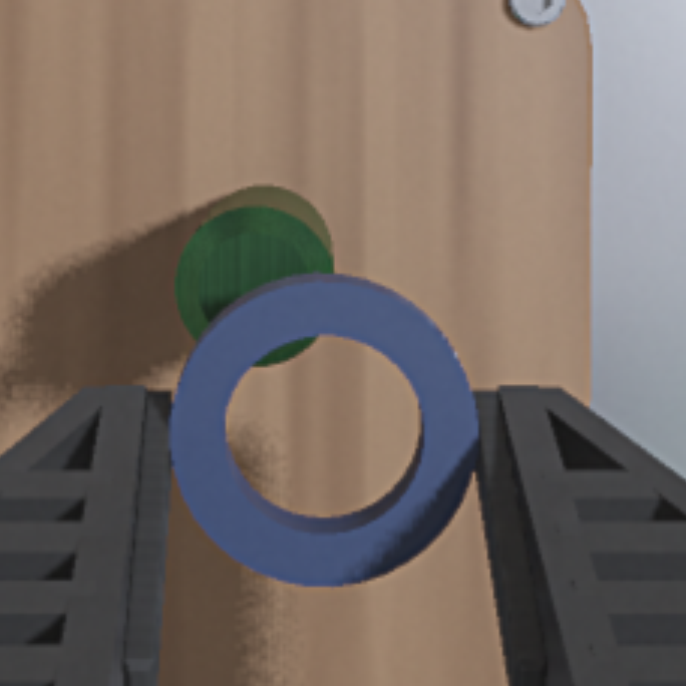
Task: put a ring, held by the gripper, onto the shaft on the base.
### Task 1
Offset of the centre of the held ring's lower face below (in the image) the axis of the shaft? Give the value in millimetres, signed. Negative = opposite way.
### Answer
8.5
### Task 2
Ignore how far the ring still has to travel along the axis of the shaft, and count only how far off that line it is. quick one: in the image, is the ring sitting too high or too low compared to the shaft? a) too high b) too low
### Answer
b
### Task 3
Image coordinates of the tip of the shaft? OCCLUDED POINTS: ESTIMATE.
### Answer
(254, 289)
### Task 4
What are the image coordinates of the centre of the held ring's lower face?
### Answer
(322, 420)
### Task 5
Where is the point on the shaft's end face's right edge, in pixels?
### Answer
(311, 289)
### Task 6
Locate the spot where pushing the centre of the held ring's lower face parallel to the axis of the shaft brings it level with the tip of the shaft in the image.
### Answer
(322, 395)
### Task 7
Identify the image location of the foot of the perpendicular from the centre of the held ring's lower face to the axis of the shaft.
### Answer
(249, 306)
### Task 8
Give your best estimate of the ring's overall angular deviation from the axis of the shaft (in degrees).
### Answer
3°
